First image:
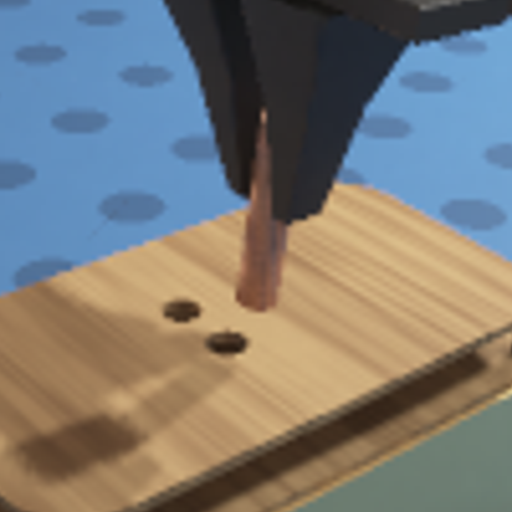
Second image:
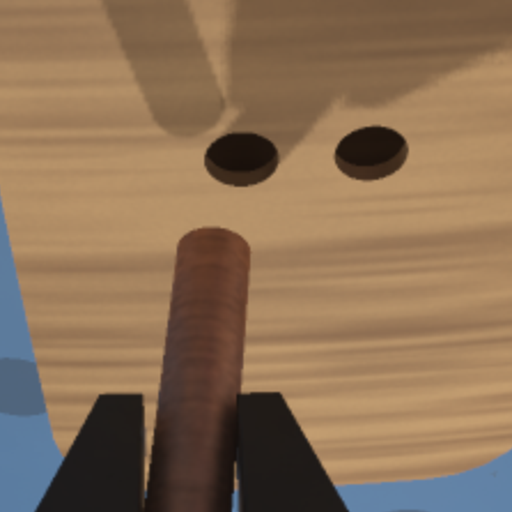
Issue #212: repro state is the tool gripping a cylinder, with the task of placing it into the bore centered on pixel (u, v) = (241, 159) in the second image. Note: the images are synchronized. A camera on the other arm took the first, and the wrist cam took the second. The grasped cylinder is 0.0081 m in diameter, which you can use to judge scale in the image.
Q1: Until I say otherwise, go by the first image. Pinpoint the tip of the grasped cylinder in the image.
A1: (256, 299)
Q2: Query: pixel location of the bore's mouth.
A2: (227, 343)
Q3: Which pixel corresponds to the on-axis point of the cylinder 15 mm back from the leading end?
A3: (266, 232)
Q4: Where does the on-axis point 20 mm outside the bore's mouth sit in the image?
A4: (229, 253)
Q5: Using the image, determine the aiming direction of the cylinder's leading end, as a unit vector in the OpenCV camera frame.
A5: [-0.14, 0.80, 0.58]
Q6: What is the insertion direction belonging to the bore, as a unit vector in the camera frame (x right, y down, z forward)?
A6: [-0.06, 0.83, 0.56]
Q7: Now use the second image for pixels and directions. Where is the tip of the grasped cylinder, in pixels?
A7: (213, 251)
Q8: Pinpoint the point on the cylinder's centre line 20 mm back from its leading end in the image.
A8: (199, 401)
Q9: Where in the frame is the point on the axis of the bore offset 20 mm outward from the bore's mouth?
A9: (245, 292)
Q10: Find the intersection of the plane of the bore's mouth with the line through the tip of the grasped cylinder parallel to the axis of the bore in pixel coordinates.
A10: (213, 187)
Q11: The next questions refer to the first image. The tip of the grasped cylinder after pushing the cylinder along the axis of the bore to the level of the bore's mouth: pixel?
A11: (254, 343)
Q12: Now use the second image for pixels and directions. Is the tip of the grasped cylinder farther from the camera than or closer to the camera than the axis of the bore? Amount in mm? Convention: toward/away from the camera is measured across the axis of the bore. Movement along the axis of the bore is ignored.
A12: 4.4 mm farther
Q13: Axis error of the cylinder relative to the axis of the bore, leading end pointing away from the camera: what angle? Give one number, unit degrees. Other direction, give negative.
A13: -2.8
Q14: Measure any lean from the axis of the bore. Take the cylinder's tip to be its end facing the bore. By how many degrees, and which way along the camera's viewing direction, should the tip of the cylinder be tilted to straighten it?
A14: 2.8° away from the camera
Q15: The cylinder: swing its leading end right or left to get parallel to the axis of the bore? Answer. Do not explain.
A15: Left
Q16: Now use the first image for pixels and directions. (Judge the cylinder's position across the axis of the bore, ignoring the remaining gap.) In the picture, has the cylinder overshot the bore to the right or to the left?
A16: It has overshot to the right.
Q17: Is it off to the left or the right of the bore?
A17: right
